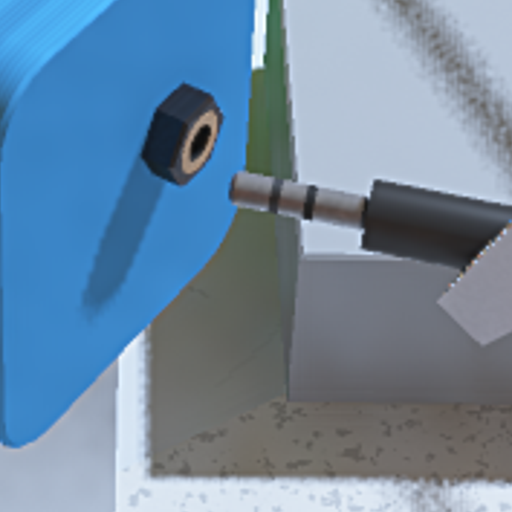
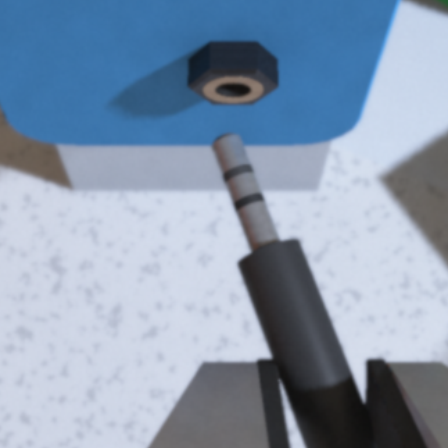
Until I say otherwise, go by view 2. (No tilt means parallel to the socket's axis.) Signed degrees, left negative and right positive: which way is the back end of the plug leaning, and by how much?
+20°

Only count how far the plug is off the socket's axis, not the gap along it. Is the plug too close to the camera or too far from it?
Too far

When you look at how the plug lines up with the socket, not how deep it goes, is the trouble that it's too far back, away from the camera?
Yes

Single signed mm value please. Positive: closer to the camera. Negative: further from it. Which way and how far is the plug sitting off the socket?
-3

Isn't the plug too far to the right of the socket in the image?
No

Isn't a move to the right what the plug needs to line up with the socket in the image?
Yes

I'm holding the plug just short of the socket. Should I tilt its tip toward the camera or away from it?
Away from the camera.
